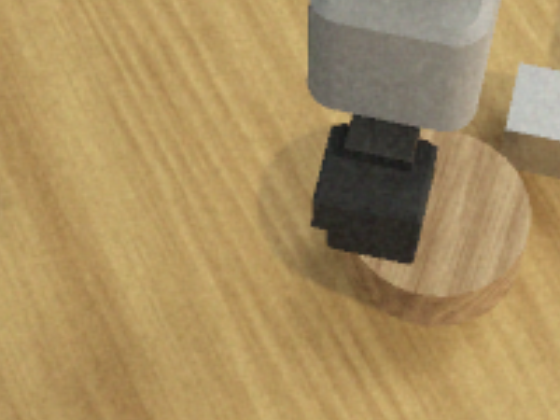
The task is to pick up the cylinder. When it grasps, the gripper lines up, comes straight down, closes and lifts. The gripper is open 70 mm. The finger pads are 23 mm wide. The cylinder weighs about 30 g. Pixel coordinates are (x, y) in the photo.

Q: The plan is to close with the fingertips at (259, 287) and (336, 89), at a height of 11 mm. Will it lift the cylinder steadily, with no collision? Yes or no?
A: No
